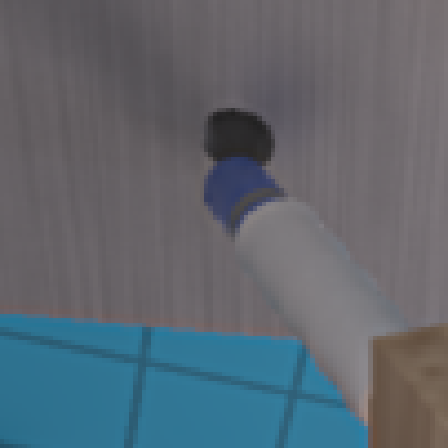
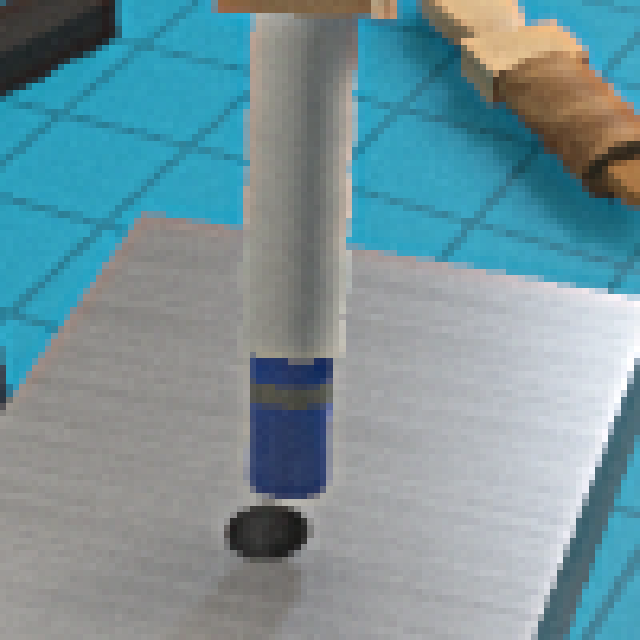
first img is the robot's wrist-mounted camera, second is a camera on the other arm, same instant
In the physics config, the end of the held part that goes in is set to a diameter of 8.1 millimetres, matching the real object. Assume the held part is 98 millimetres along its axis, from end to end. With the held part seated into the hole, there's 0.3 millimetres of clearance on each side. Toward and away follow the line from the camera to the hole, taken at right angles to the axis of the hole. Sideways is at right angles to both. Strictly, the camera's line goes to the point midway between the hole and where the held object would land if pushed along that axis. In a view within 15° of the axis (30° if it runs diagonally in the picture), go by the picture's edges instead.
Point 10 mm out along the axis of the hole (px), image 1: [227, 185]
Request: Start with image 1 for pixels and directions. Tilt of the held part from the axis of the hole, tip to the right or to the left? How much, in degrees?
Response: 26 degrees left
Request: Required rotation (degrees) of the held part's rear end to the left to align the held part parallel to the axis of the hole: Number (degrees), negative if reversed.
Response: 26
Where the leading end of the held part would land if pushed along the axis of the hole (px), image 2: [289, 535]
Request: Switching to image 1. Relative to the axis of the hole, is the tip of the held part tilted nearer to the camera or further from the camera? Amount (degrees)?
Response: 11 degrees further
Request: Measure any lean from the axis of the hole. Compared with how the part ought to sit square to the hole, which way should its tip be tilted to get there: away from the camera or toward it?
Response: Toward it
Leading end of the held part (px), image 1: [233, 184]
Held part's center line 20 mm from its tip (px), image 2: [294, 290]
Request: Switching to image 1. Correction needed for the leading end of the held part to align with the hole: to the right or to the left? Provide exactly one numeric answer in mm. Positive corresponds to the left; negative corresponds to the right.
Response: 1
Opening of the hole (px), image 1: [237, 140]
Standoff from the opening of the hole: 6 mm
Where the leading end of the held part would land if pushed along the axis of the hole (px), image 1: [239, 157]
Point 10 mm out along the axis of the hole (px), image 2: [263, 456]
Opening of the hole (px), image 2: [267, 531]
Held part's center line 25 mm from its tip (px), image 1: [317, 288]
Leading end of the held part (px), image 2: [287, 490]
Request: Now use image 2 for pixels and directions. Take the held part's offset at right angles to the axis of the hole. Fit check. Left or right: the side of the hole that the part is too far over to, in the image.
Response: Right
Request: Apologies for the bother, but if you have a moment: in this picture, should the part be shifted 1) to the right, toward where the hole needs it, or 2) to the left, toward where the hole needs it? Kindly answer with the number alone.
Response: 2
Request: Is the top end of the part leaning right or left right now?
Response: Right
